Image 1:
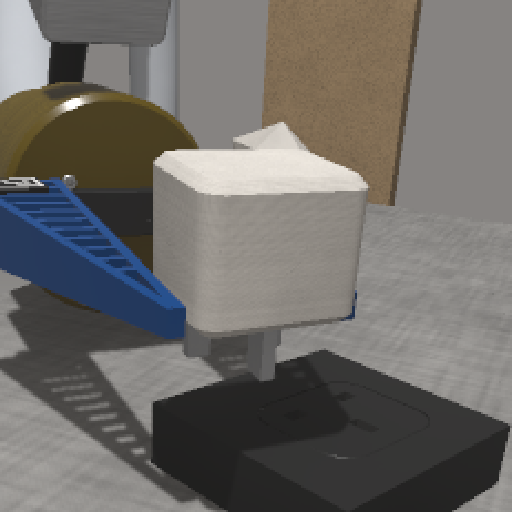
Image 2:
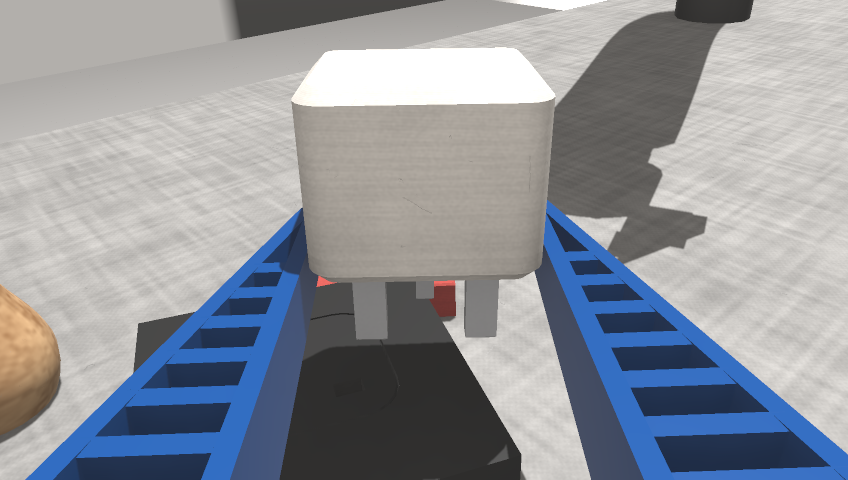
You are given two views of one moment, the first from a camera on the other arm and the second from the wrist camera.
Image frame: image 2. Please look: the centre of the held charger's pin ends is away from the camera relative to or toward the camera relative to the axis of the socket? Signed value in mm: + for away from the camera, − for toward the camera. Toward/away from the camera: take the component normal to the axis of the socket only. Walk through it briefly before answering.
Image 2: leading end at (425, 308), socket at (294, 372)
Image 1: leading end at (247, 363), socket at (344, 416)
Let g be the gap along the axis, d the offset away from image 2's camera, and s the offset to the right in image 2
s ≈ 30.9 mm
In image 2 it looks 7.5 mm out along the axis: 0.77 g + 0.64 d - 0.08 s = 7.5
In image 1 it looks 10.9 mm out along the axis: 0.9 g - 0.31 d - 0.29 s = 10.9
Solving: g = 19.4 mm, d = -7.8 mm
=> -7.8

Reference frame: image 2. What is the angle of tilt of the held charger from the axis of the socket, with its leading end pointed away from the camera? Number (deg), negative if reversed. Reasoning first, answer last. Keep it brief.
If it were straight, the held charger would be seen about 54° from end-on
It's seen about 57° from end-on
Its top leans 57 - 54 = 3° away from the camera, so its leading end points toward the camera
=> -3

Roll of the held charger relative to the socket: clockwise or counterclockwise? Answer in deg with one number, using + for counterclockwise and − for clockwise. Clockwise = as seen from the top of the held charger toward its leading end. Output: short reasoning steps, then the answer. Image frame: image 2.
Across its leading end, its midline runs from (360, 309) to (490, 307)
Matched to the socket, that would run from (362, 320) to (485, 297)
So it's rolled about 17° clockwise
=> -17

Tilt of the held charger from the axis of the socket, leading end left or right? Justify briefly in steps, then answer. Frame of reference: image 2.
Leading end at (425, 308)
50 mm back along its center line: (422, 78)
If it were straight, that would be at (416, 81)
The difference has a component of 7.8 px right
At about 5.47 px/mm, that's 7.8 / 5.47 = 1.4 mm
Its top leans asin(1.4 / 50) = 2° that way, so its leading end points left
=> left
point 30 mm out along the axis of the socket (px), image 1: (356, 319)
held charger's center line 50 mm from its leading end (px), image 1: (260, 173)
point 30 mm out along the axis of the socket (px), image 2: (276, 265)
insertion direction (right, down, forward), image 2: [0.03, 0.87, 0.50]
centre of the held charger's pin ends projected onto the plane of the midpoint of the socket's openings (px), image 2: (428, 376)
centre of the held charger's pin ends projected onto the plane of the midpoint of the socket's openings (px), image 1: (243, 428)
